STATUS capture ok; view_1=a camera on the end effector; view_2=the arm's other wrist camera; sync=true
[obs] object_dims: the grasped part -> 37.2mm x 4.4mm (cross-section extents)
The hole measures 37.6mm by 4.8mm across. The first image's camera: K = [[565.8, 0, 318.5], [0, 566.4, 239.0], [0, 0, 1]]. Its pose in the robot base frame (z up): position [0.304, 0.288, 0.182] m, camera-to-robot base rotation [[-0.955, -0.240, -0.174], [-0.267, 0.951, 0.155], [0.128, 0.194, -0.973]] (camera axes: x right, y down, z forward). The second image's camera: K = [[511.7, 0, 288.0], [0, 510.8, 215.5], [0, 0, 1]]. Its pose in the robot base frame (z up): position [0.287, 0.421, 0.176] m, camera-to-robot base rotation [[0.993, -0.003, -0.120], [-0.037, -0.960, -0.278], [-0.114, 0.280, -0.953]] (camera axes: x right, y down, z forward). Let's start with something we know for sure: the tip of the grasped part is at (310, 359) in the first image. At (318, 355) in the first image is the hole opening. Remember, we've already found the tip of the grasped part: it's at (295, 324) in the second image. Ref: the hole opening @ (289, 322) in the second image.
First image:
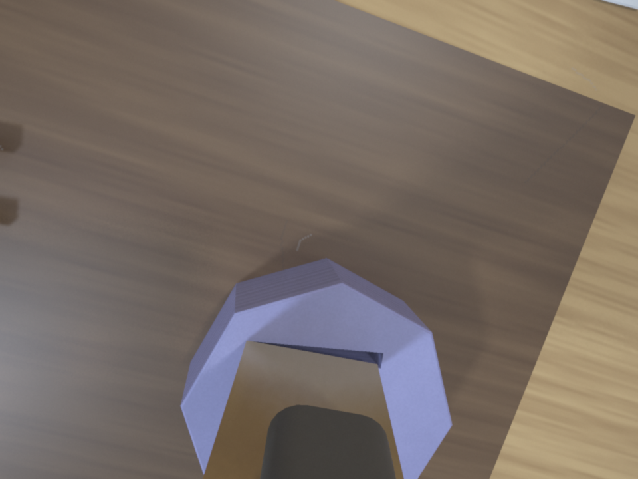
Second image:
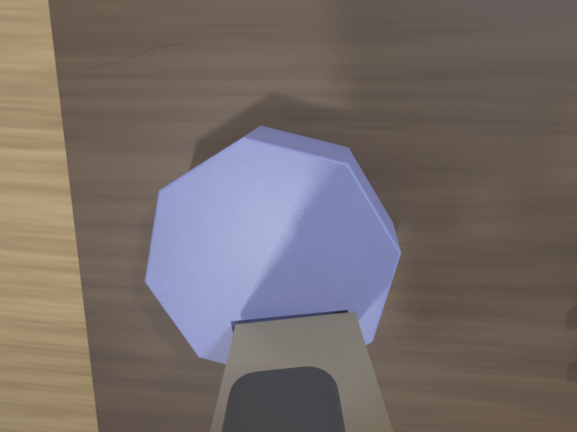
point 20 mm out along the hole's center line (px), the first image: (328, 386)
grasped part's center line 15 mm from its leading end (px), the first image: (310, 384)
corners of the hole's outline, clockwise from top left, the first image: (253, 341), (383, 352), (380, 368), (251, 357)
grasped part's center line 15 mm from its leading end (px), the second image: (296, 347)
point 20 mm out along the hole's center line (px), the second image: (281, 356)
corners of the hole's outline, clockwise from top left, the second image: (230, 321), (347, 309), (349, 323), (233, 334)
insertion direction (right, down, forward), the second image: [0.11, -0.28, 0.95]
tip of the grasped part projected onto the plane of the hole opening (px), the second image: (296, 320)
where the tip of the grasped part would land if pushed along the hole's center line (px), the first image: (309, 355)

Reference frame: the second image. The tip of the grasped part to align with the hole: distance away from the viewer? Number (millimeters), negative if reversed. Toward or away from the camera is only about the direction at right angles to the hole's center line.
1.2

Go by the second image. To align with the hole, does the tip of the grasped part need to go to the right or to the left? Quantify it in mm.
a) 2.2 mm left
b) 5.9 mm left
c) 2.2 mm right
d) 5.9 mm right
a

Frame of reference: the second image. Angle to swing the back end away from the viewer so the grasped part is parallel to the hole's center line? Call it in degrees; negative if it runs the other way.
5

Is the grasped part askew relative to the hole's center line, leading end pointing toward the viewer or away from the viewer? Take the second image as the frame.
away

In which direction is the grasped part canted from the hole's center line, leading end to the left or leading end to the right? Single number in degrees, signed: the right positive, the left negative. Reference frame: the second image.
-6

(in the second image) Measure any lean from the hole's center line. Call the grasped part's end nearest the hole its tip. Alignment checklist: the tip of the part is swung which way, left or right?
left

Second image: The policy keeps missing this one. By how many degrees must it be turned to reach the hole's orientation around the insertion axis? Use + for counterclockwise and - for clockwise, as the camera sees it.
3°

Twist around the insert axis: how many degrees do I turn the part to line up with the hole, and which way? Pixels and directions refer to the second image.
3°, counterclockwise
